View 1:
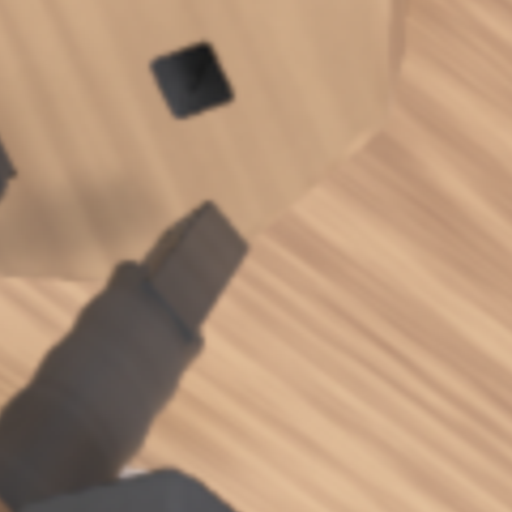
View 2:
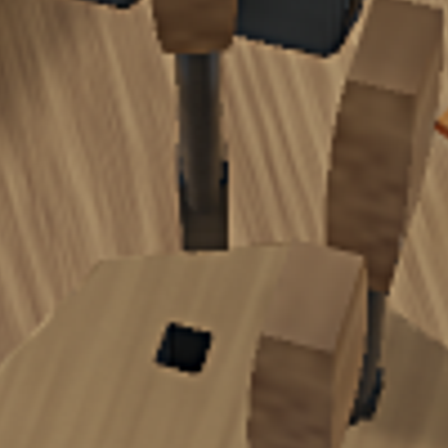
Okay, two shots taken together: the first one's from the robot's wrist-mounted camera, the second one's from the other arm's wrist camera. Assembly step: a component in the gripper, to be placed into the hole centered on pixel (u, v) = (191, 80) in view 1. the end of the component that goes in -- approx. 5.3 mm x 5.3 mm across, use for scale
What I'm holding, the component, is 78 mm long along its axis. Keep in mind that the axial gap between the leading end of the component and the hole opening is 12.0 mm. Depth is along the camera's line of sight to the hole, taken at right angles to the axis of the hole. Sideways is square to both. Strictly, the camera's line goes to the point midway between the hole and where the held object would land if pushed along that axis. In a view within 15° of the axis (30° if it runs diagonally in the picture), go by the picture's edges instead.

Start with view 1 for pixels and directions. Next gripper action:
Swing the component's back end 6° right and 2° farther from the camera, pivoting on its tip. Roll it 18° clockwise, as seen from its back end. Shift the component 7 mm left and 6 mm closer to the camera. Then slide it straight in.
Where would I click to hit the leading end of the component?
x=207, y=240
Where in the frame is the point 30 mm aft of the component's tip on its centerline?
x=81, y=419
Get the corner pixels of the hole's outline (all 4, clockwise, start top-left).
x=145, y=61, x=209, y=38, x=238, y=100, x=174, y=122
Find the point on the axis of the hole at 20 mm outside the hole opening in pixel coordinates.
x=137, y=183
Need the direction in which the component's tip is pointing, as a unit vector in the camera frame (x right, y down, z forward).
[0.35, -0.36, 0.87]
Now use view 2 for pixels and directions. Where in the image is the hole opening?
x=183, y=348
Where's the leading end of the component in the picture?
x=205, y=231
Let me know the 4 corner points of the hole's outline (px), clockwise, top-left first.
x=167, y=321, x=214, y=333, x=200, y=376, x=153, y=363
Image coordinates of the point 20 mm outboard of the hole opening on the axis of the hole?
x=177, y=261
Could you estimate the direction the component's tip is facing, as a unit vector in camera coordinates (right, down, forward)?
[0.03, 0.23, 0.97]
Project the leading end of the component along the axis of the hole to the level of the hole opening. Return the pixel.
x=207, y=284
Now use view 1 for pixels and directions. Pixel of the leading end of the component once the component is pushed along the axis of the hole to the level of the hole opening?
x=234, y=175
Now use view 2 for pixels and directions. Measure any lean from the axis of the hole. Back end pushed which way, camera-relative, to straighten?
Away from the camera.
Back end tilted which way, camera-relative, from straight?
Toward the camera.
